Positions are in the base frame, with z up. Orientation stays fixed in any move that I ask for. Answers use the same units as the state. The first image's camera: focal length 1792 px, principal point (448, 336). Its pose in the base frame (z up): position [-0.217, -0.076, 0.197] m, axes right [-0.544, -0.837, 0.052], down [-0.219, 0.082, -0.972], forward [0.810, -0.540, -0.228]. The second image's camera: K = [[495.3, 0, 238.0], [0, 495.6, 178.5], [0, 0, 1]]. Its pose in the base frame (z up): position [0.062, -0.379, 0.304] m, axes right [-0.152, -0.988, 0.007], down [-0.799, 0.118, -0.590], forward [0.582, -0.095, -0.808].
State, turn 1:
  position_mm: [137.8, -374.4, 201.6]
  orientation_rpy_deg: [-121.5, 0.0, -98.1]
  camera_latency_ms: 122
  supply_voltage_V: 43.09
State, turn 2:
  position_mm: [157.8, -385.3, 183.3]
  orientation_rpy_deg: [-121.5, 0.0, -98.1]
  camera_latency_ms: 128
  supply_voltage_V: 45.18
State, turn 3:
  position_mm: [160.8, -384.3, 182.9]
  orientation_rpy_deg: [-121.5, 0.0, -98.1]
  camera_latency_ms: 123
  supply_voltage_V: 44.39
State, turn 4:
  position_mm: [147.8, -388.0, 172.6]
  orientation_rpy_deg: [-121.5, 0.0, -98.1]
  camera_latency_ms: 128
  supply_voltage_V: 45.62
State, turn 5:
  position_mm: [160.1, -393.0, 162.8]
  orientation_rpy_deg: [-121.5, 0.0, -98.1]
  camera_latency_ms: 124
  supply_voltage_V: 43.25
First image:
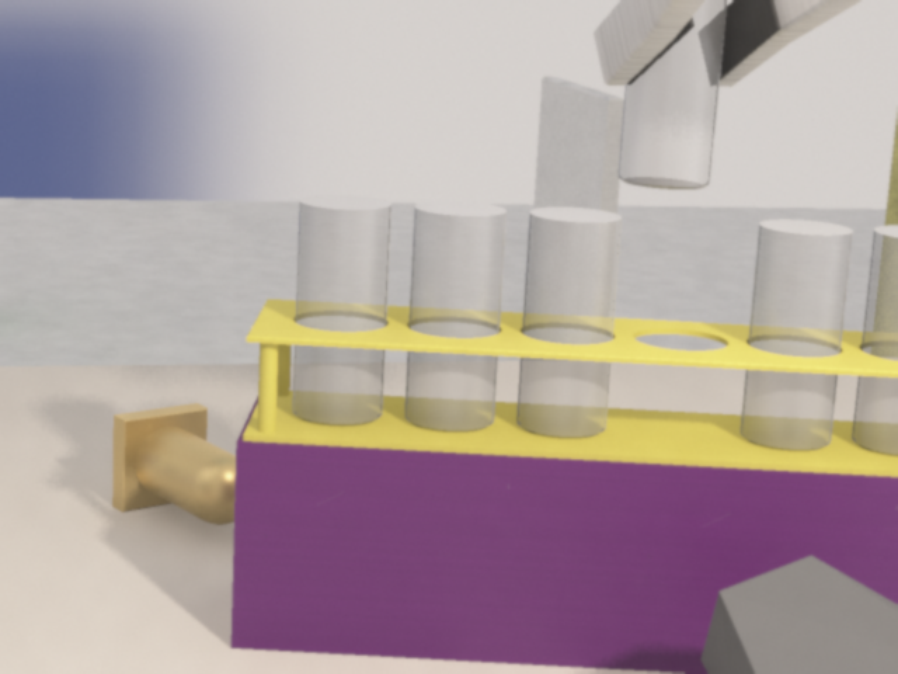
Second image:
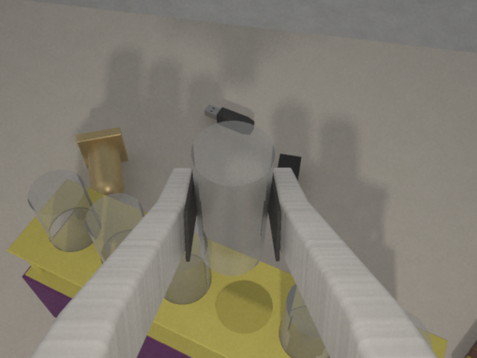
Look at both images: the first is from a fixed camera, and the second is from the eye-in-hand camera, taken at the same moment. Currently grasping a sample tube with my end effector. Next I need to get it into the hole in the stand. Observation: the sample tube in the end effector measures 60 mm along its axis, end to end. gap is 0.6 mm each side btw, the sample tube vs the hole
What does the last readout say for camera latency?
124 ms

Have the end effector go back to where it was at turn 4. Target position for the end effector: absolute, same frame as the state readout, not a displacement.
[147.8, -388.0, 172.6]
